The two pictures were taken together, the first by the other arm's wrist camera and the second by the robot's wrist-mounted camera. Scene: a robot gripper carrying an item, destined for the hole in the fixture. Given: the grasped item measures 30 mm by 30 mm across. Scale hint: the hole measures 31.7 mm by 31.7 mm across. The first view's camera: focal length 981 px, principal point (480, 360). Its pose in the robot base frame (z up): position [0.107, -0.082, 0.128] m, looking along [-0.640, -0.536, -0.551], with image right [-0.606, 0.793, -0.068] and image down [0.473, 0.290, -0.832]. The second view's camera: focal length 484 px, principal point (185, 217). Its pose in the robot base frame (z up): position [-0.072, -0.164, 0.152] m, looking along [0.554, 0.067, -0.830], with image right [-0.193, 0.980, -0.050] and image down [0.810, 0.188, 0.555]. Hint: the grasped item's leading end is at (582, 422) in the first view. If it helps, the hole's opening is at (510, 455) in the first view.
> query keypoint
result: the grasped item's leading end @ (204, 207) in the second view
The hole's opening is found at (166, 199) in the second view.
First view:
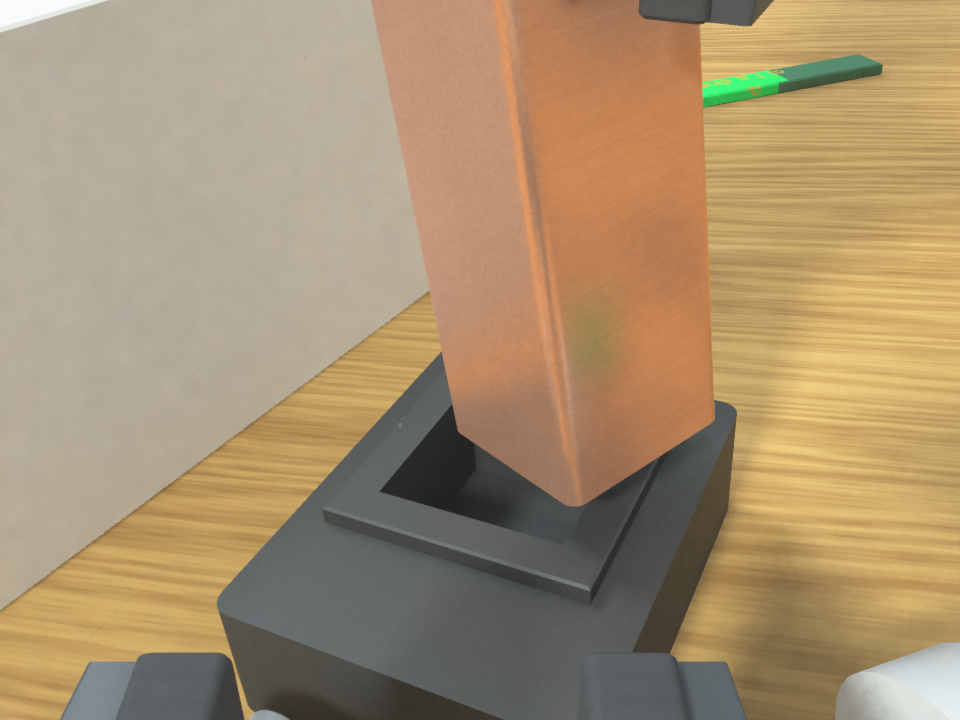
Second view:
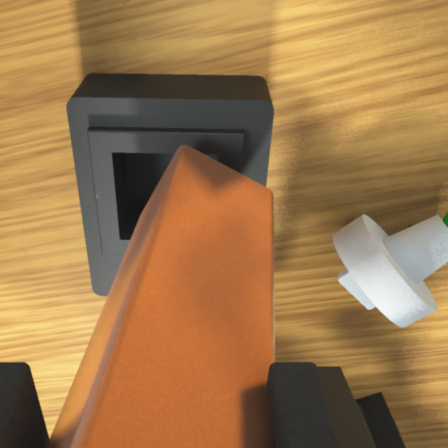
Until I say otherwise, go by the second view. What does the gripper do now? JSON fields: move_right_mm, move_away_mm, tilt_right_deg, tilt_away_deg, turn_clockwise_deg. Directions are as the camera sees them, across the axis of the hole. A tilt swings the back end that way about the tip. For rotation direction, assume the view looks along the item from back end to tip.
{"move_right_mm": -11.3, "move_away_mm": 3.8, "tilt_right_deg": 5, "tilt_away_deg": 0, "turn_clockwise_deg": -27}

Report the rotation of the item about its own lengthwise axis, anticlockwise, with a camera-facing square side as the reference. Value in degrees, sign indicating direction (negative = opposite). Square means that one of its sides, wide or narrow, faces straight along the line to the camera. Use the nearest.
-18
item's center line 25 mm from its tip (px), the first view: (565, 281)
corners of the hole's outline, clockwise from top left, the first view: (468, 384), (634, 422), (564, 545), (379, 491)
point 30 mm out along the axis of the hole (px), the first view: (500, 298)
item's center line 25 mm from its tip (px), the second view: (192, 260)
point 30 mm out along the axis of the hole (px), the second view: (157, 261)
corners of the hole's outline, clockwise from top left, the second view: (111, 152), (220, 154), (216, 242), (119, 239)
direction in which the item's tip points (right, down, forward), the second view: [0.14, -0.55, 0.82]
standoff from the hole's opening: 0.8 cm
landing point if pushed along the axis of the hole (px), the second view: (204, 192)
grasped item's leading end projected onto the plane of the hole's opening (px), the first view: (583, 462)
